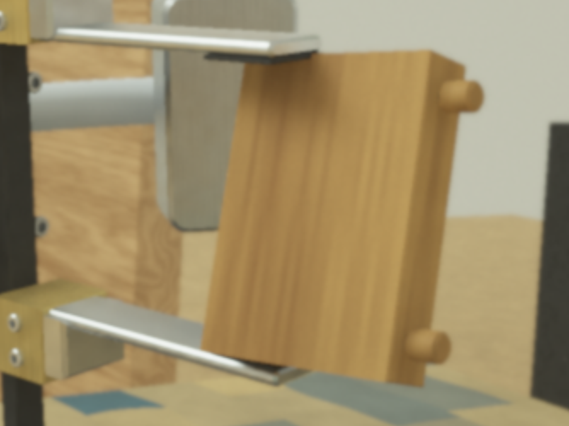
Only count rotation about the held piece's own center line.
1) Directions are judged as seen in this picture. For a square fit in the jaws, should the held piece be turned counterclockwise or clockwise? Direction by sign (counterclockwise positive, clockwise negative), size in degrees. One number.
20

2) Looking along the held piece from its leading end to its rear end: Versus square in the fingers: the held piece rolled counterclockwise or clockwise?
clockwise

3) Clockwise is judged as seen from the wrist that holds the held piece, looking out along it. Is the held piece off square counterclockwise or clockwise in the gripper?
counterclockwise

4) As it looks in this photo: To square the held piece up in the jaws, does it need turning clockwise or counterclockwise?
counterclockwise
